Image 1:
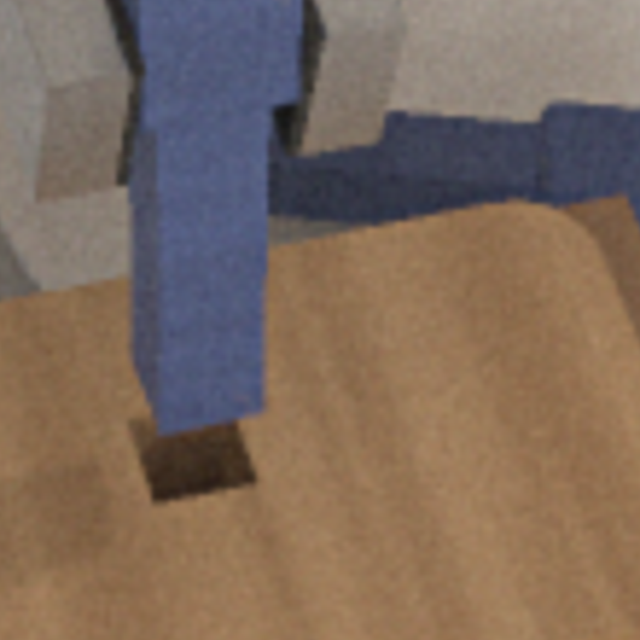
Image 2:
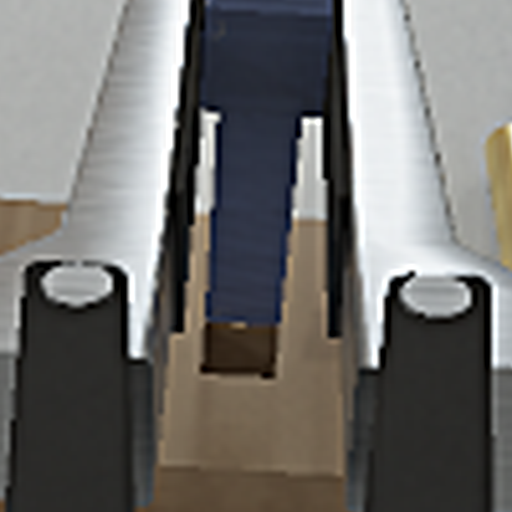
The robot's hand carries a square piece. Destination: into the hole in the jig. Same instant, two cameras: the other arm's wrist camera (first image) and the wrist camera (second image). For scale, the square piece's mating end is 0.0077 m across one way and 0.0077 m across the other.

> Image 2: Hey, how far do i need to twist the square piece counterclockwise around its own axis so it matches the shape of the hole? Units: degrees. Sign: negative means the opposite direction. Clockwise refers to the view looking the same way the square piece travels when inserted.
0

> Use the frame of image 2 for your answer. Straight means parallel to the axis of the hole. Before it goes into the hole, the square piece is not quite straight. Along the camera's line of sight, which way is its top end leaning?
Toward the camera

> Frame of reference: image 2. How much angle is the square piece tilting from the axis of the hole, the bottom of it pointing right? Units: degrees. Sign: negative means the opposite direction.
-1
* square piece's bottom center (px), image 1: (197, 389)
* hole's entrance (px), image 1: (192, 451)
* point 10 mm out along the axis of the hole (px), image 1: (198, 371)
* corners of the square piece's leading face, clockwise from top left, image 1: (131, 363), (233, 342), (263, 415), (160, 436)
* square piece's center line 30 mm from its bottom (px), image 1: (197, 78)
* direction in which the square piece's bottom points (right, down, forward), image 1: [0.07, 0.66, 0.75]
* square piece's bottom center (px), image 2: (243, 295)
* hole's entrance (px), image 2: (239, 349)
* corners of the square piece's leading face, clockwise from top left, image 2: (208, 265), (281, 269), (280, 326), (204, 322)
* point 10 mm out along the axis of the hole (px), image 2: (244, 279)
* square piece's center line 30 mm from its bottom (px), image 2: (261, 83)
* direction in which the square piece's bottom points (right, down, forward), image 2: [-0.04, 0.76, 0.65]
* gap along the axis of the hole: 8 mm
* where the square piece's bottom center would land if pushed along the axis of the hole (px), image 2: (239, 350)
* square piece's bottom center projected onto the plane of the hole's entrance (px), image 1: (192, 451)
